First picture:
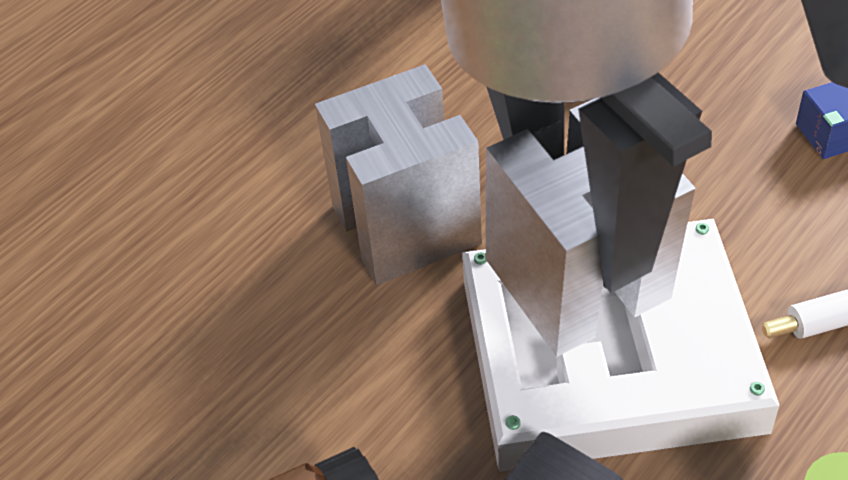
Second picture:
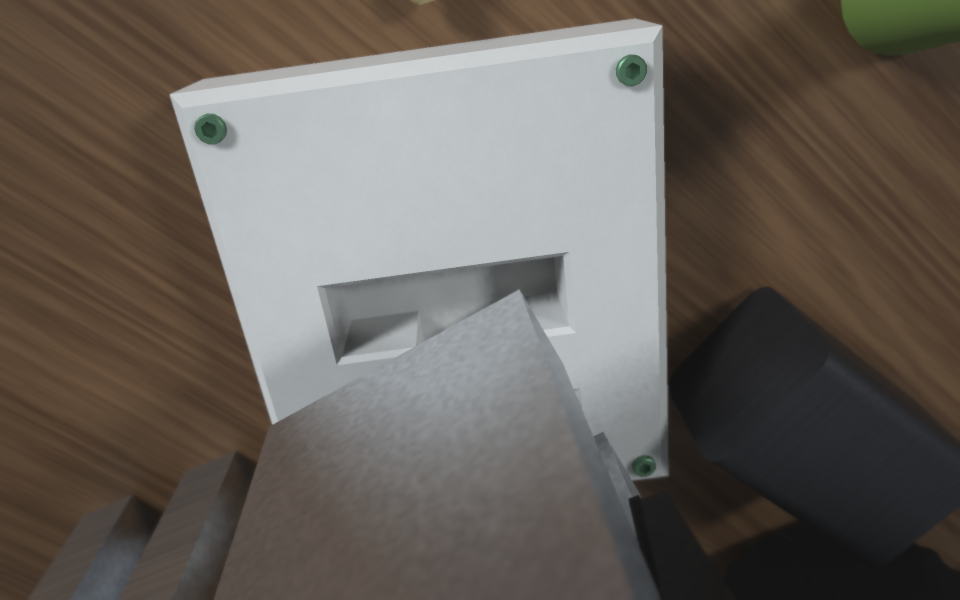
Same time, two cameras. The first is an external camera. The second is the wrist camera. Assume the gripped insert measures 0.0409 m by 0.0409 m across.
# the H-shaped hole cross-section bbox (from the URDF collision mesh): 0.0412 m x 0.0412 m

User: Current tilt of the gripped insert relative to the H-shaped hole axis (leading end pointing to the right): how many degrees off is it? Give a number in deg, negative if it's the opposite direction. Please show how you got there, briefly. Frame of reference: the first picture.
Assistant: Leading end at (577, 278)
30 mm back along its center line: (583, 218)
If it were straight, that would be at (580, 214)
The difference has a component of 3.1 px to the right
At about 3.51 px/mm, that's 3.1 / 3.51 = 0.9 mm
Its tail end leans asin(0.9 / 30) = 2° that way, so its leading end points to the left
Answer: -2
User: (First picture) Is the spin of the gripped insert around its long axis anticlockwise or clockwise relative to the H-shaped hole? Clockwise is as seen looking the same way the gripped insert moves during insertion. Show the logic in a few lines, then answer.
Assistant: Across its leading end, its midline runs from (519, 306) to (633, 251)
Matched to the H-shaped hole, that would run from (510, 286) to (643, 270)
So it's rolled about 22° anticlockwise
Answer: Anticlockwise
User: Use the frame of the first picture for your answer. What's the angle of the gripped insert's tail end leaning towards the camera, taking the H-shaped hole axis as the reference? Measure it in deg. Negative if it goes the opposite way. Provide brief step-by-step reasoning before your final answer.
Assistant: If it were straight, the gripped insert would be seen about 38° from end-on
It's seen about 35° from end-on
Its tail end leans 38 - 35 = 3° nearer to the camera, so its leading end points further from the camera
Answer: 3
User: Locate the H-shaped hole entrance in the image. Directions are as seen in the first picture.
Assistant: (574, 324)
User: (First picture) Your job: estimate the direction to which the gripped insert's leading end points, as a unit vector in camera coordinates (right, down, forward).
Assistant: [0.03, 0.60, 0.80]
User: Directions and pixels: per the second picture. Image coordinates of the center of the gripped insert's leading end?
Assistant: (463, 460)
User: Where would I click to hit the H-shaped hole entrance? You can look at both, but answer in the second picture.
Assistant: (460, 377)
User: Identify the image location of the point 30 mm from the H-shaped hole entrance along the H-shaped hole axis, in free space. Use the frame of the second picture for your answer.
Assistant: (465, 487)
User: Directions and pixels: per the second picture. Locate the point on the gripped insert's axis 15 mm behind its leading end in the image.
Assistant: (471, 530)
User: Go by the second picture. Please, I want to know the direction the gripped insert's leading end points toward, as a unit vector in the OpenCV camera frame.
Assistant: [-0.09, -0.40, 0.91]
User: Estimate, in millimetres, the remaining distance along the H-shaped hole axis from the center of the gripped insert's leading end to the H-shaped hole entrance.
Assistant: 24.0 mm
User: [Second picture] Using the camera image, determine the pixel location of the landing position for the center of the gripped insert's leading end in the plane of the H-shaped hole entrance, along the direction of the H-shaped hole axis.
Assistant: (460, 377)
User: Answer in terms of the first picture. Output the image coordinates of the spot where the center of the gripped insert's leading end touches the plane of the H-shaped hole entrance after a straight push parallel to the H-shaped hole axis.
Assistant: (574, 324)
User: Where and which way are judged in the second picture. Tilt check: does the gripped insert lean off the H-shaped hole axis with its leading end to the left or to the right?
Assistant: Left
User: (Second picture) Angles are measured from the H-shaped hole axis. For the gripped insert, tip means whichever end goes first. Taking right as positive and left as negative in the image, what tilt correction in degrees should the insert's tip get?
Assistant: 3°
